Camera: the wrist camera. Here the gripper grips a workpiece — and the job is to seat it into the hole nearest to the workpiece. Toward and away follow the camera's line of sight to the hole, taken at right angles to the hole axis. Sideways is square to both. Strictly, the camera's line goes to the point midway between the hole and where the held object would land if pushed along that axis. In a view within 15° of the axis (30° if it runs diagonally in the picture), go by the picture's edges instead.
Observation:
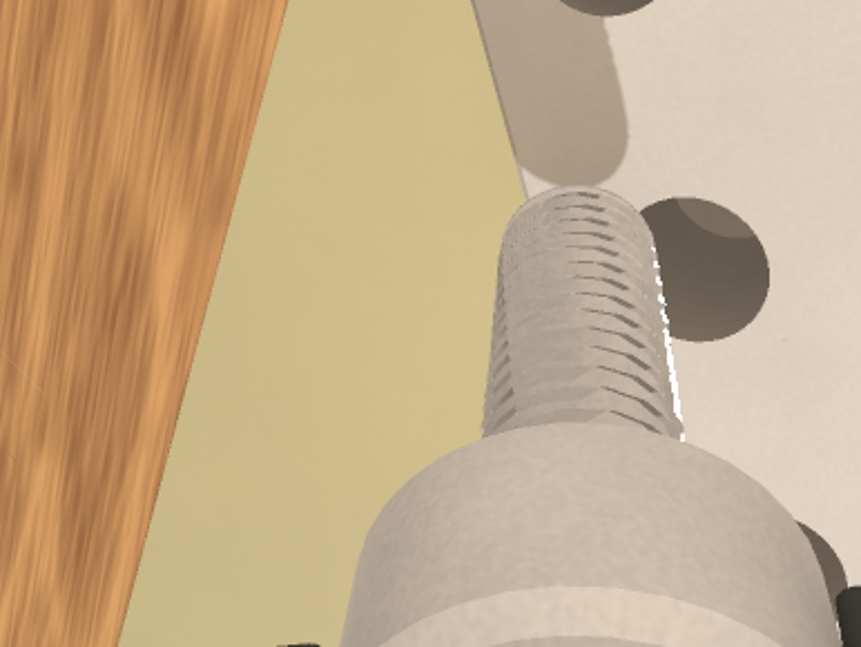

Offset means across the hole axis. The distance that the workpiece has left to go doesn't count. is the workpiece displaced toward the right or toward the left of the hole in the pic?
toward the left
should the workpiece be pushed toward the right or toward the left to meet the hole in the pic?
toward the right
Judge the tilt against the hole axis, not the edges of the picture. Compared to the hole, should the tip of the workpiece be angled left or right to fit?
Right.
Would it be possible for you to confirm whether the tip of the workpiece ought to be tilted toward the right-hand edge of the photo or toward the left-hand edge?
It ought to be tilted toward the right-hand edge.
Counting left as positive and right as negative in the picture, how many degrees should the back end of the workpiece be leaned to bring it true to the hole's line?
18°
